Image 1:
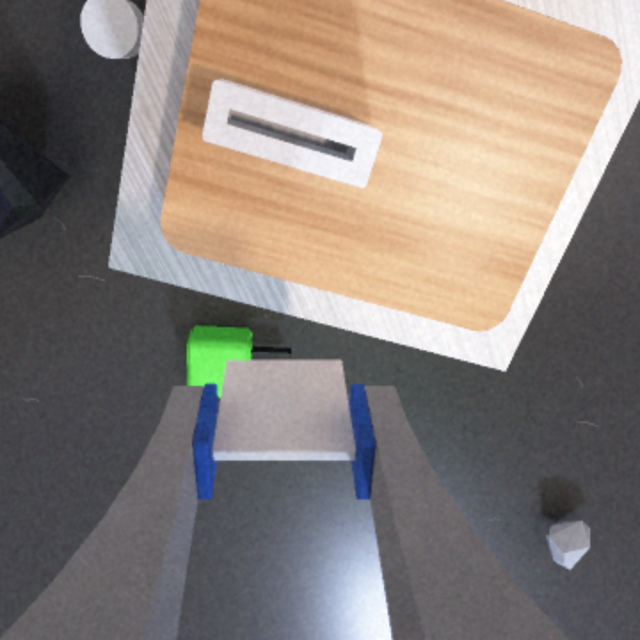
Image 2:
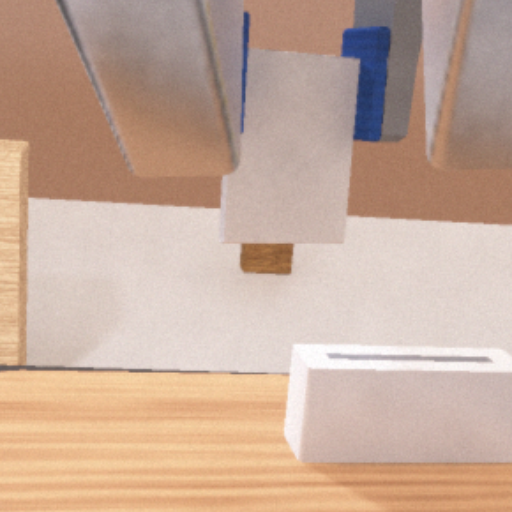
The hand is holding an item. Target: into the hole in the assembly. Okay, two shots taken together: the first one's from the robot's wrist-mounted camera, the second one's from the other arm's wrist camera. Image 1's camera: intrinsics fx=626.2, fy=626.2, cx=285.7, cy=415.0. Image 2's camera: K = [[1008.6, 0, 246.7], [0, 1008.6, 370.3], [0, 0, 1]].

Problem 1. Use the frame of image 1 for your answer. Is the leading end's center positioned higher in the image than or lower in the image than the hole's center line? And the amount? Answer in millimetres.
43.2 mm lower

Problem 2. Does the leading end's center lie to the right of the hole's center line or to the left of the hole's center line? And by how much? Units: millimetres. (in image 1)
1.7 mm left

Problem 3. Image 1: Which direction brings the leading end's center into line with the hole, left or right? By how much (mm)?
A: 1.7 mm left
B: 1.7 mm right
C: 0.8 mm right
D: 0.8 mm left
B

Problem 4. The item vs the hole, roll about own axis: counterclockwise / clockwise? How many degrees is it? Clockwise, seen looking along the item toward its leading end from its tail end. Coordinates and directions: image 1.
16° counterclockwise

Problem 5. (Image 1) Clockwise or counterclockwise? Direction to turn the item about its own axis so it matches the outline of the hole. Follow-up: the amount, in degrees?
16° clockwise

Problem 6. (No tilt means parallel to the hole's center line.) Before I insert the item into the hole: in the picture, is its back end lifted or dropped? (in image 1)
Dropped

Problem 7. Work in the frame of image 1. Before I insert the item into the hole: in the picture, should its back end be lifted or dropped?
Lifted

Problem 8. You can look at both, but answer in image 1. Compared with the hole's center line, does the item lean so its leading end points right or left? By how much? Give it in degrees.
1° right
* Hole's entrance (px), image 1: (292, 136)
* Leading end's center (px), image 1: (284, 363)
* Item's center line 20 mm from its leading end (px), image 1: (284, 416)
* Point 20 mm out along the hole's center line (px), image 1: (295, 148)
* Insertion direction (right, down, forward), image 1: [-0.02, -0.49, 0.87]
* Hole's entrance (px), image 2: (410, 358)
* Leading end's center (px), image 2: (283, 242)
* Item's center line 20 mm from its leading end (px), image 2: (291, 126)
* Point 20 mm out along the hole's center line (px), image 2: (431, 217)
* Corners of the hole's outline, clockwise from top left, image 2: (324, 353), (488, 356), (495, 362), (329, 359)
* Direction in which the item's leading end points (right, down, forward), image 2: [-0.06, 0.97, 0.25]
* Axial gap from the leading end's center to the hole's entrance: 6.8 mm
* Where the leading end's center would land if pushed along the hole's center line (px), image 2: (279, 280)
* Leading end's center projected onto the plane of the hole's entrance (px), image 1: (283, 350)

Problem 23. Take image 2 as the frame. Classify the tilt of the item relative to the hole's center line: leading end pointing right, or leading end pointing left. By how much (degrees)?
2° right

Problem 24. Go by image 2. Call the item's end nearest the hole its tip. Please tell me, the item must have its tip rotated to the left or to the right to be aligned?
To the left.
